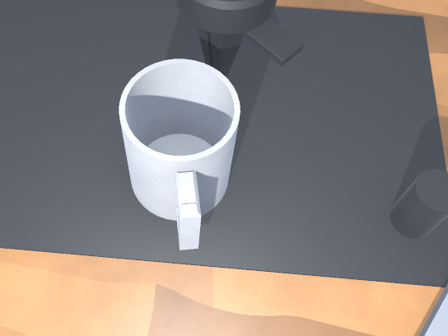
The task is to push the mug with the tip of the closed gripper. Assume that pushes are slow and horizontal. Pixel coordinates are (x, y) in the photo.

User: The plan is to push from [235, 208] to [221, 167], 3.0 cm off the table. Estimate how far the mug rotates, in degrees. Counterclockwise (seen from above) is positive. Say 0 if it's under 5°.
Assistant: 19
